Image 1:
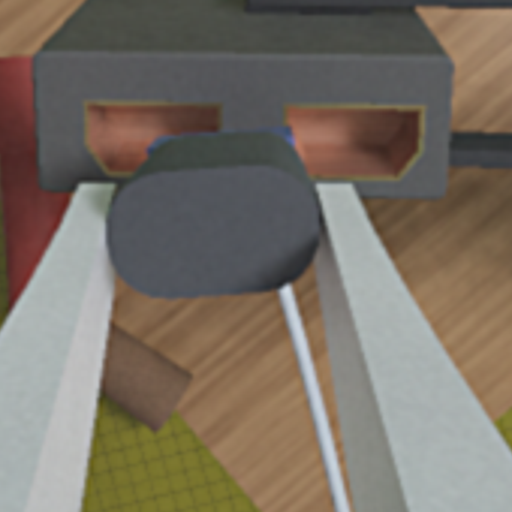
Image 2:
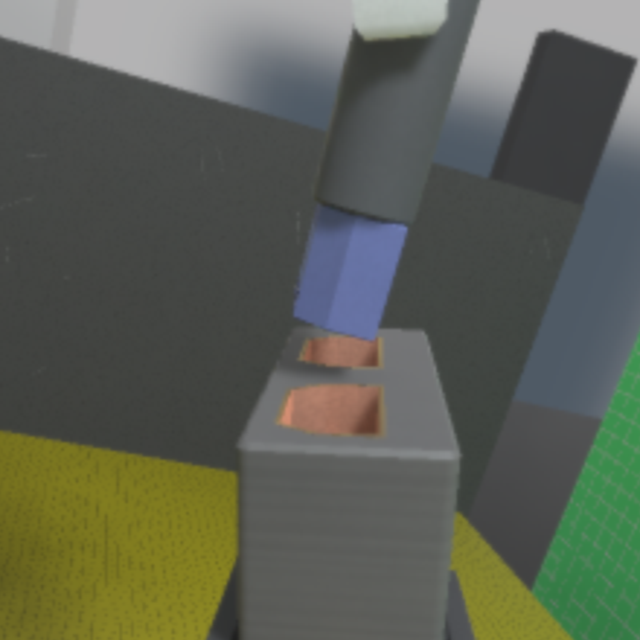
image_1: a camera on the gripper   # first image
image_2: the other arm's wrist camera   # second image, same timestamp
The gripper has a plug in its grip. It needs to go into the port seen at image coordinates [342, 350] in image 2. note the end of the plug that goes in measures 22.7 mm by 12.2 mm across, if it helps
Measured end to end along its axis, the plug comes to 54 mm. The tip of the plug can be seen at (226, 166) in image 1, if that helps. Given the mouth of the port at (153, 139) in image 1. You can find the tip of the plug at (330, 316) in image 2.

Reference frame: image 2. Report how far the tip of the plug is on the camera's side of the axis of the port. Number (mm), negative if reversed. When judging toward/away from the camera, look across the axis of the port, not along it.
+13.4

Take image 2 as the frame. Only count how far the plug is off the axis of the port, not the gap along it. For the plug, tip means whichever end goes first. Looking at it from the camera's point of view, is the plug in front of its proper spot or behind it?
front

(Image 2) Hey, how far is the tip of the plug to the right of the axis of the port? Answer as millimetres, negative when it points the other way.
-2.2

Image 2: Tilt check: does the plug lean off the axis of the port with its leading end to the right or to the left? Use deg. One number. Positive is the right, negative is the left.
-13

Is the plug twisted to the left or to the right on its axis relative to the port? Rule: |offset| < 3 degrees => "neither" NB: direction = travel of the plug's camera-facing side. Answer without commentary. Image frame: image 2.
Right
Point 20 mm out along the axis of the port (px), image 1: (138, 181)
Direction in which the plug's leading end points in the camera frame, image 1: [0.05, -0.03, 1.00]
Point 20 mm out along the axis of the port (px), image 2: (346, 233)
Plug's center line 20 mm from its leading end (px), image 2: (365, 187)
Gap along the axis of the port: 8.5 mm
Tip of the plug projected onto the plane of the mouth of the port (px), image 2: (328, 368)
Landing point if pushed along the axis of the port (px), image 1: (228, 149)

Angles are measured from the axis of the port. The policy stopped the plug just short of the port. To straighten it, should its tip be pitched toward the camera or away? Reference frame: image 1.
Its tip should be pitched toward the camera.

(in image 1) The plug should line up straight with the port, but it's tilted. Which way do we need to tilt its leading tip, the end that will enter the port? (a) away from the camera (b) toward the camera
b

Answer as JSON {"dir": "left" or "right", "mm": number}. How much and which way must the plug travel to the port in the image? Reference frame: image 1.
{"dir": "left", "mm": 13.5}

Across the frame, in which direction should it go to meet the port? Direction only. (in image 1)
left
